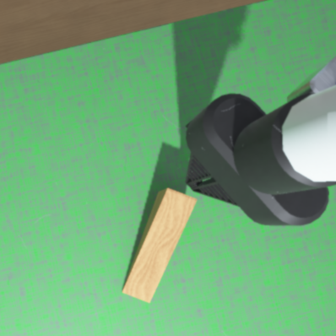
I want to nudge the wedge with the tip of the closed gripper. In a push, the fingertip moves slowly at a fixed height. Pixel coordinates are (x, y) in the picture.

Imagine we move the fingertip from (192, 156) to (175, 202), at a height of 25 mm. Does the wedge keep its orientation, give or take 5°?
Yes
